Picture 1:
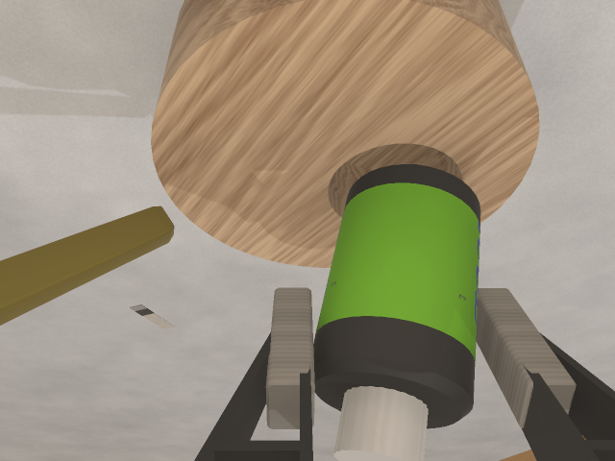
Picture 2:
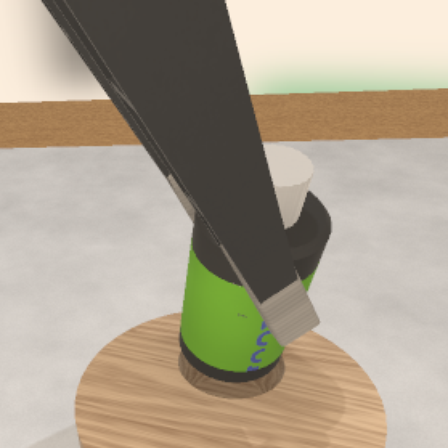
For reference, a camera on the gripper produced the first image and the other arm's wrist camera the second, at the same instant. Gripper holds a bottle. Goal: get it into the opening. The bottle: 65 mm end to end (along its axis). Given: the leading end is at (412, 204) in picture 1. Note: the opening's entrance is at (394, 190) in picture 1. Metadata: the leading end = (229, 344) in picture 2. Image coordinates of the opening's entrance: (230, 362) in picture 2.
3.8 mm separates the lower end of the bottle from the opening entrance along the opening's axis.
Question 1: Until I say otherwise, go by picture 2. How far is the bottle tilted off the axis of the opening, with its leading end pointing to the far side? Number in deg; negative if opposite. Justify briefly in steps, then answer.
If it were straight, the bottle would be seen about 52° from end-on
It's seen about 41° from end-on
Its back end leans 52 - 41 = 11° to the near side, so its leading end points to the far side
So: 11
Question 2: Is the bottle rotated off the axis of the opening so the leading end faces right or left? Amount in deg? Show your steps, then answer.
Leading end at (229, 344)
50 mm back along its center line: (262, 219)
If it were straight, that would be at (244, 197)
The difference has a component of 19.2 px right
At about 3.93 px/mm, that's 19.2 / 3.93 = 4.9 mm
Its back end leans asin(4.9 / 50) = 6° that way, so its leading end points left
So: Left, 6 degrees
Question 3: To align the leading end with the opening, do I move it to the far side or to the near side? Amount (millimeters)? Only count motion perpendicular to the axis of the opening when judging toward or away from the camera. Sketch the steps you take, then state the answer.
Picture 2: leading end at (229, 344), opening at (230, 362)
Picture 1: leading end at (412, 204), opening at (394, 190)
Let g be the gap along the axis, d the offset away from picture 2's camera, and s the offset to the right in picture 2
s ≈ -1.1 mm
In picture 2 it looks 5.8 mm out along the axis: 0.77 g + 0.64 d = 5.8
In picture 1 it looks 4.2 mm across the axis (right is positive): 0.78 d - 0.62 s = 4.2
Solving: g = 3.8 mm, d = 4.5 mm
So: Near side, 4.5 mm
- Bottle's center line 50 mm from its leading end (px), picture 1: (387, 389)
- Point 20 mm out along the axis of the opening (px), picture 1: (402, 254)
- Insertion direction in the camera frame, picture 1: [-0.01, -0.81, 0.58]
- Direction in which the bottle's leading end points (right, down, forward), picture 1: [0.22, -0.79, 0.57]
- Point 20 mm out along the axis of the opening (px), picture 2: (236, 312)
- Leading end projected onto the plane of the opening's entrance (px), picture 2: (228, 353)
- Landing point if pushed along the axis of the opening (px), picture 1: (410, 193)
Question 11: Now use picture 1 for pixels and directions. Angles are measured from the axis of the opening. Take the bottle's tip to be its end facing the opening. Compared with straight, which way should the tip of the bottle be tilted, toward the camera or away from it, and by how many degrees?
Toward the camera, 3°
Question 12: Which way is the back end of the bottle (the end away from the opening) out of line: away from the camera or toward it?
Toward it
